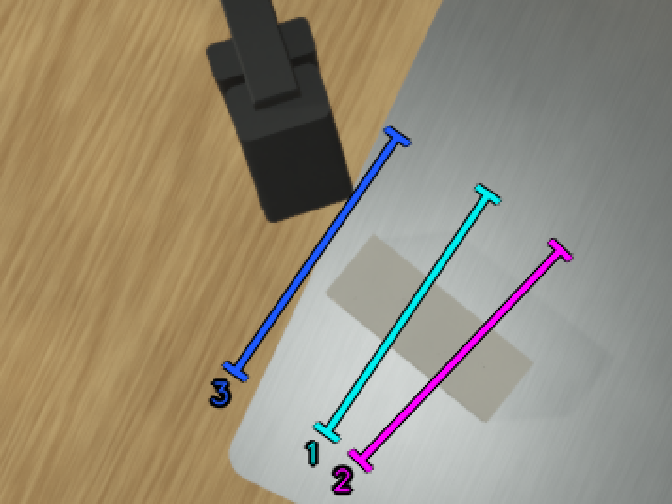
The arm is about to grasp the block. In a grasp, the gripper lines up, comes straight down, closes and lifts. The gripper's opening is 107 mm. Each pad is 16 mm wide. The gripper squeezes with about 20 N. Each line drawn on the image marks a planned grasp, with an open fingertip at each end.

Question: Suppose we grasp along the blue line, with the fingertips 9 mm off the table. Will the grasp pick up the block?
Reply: No.
